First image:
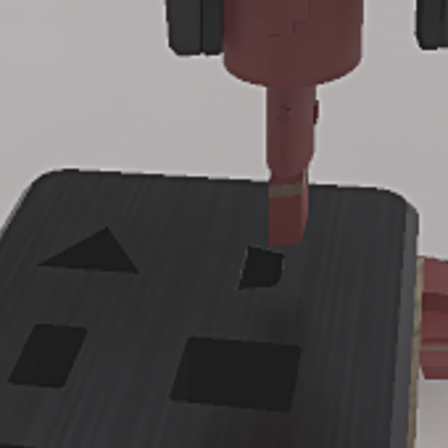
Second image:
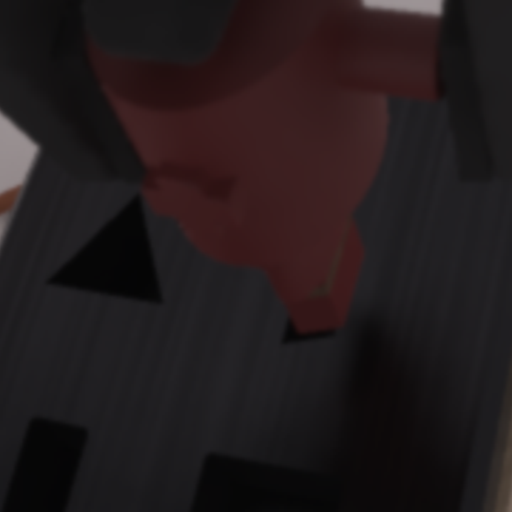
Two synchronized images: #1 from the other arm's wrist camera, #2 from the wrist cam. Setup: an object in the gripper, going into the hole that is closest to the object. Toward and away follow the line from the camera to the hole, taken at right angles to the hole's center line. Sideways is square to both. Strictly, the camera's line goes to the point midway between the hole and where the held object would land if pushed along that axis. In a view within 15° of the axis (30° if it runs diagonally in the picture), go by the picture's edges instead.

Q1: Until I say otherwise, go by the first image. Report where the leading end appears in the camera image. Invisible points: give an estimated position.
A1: [289, 229]
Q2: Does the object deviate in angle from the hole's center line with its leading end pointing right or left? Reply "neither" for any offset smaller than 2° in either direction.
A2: neither
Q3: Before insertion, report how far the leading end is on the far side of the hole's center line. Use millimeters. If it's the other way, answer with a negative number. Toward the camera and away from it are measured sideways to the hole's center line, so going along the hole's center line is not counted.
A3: -3.1
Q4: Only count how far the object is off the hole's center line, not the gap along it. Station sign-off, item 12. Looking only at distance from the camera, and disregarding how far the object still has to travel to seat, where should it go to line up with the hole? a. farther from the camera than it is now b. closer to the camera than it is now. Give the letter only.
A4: a
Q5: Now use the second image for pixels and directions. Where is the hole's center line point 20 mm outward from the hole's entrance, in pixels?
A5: [278, 192]
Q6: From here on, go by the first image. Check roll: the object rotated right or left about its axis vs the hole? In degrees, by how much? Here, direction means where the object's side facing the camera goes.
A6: Left, 1°
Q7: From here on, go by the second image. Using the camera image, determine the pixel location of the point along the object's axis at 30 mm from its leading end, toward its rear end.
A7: [261, 99]
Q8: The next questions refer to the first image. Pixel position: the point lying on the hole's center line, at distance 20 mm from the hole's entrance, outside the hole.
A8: [265, 134]
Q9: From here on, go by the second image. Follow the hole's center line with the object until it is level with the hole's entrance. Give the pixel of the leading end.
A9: [347, 321]
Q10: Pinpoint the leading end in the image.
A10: [334, 287]
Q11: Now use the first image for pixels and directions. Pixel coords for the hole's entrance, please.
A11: [262, 267]
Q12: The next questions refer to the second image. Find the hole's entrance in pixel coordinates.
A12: [319, 292]
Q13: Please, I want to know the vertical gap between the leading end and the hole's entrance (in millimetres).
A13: 7.7 mm
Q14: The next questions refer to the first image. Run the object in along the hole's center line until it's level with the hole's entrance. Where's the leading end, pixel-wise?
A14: [287, 279]
